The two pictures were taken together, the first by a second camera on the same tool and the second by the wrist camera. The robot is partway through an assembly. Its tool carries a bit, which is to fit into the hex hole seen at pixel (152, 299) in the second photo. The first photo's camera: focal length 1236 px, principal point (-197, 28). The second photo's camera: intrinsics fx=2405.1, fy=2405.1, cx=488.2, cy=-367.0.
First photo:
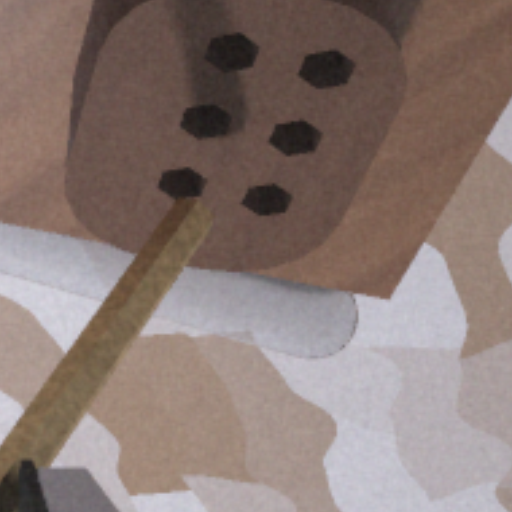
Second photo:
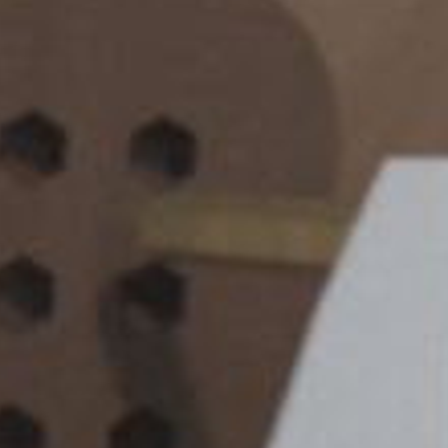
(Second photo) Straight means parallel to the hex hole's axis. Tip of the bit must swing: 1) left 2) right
2
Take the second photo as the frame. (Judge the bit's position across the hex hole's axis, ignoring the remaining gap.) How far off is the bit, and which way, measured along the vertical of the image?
4.8 mm toward the top
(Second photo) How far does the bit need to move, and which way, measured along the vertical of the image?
4.8 mm toward the bottom
